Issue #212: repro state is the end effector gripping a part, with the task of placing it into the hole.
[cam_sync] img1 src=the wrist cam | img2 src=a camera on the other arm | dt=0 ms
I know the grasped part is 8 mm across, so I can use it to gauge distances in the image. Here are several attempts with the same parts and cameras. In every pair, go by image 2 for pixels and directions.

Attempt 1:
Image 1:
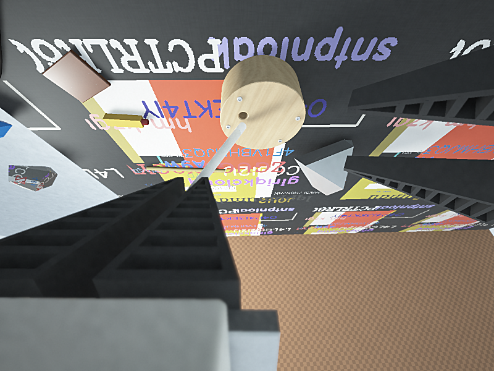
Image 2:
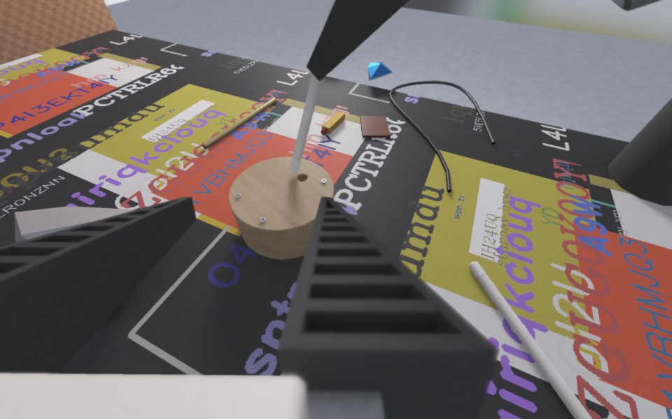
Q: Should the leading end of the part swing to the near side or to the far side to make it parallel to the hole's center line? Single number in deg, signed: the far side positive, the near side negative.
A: 20
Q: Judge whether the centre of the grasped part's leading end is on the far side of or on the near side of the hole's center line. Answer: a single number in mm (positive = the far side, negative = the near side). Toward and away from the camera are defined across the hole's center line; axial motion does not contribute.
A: 4.5

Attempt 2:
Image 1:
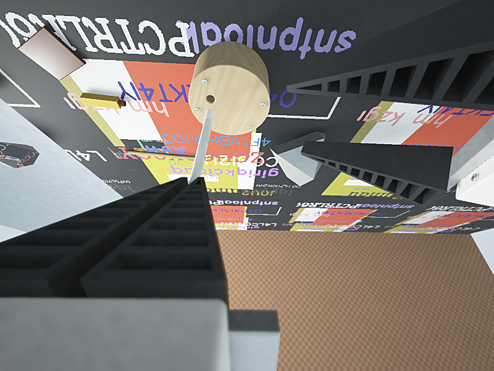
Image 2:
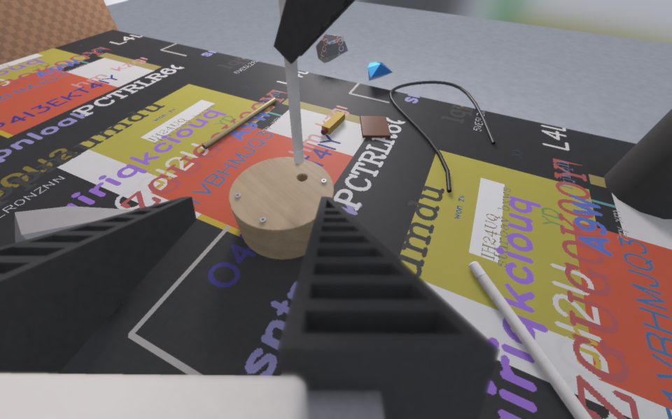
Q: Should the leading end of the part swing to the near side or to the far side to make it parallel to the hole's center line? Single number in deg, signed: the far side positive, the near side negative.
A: 4
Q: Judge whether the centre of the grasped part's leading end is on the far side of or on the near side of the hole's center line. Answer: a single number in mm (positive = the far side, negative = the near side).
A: -1.4
